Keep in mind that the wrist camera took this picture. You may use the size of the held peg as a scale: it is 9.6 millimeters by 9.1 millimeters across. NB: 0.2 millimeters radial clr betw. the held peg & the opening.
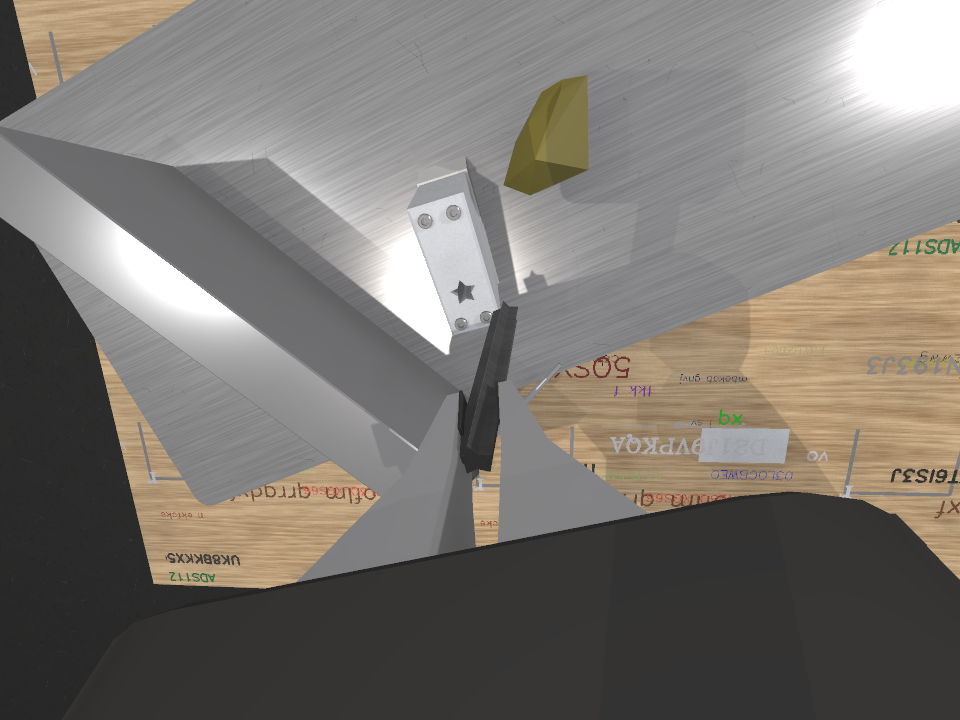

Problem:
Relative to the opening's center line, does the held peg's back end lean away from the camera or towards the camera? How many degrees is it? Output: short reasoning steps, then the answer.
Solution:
If it were straight, the held peg would be seen about 26° from end-on
It's seen about 28° from end-on
Its back end leans 28 - 26 = 2° away from the camera, so its tip points towards the camera
Final answer: 2° away

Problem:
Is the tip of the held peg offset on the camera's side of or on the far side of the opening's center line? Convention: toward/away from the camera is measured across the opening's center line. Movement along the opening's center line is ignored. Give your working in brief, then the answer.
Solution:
Tip at (506, 312), opening at (463, 292)
Gap along the axis ≈ 17.3 mm
Pushed straight in, it lands at (503, 293)
Its miss has a component of 3.4 px away from the camera
Scale that way ≈ 2.29 px/mm
Offset = 3.4 / 2.29 = 1.5 mm
Final answer: Far side

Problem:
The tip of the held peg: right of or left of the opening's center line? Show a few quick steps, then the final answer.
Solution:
Tip at (506, 312), opening at (463, 292)
Gap along the axis ≈ 17.3 mm
Pushed straight in, it lands at (503, 293)
Its miss has a component of 40.2 px right
Scale that way ≈ 2.47 px/mm
Offset = 40.2 / 2.47 = 16.3 mm
Final answer: Right

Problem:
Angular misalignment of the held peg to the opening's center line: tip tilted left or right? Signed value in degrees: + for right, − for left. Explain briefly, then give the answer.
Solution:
Tip at (506, 312)
50 mm back along its center line: (488, 394)
If it were straight, that would be at (518, 390)
The difference has a component of 29.8 px left
At about 3.59 px/mm, that's 29.8 / 3.59 = 8.3 mm
Its back end leans asin(8.3 / 50) = 10° that way, so its tip points right
Final answer: 10

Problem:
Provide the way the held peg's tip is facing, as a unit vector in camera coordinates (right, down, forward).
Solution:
[0.15, -0.55, 0.82]

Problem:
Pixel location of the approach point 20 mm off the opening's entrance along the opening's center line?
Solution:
(462, 314)

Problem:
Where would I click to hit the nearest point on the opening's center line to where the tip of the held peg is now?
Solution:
(462, 311)
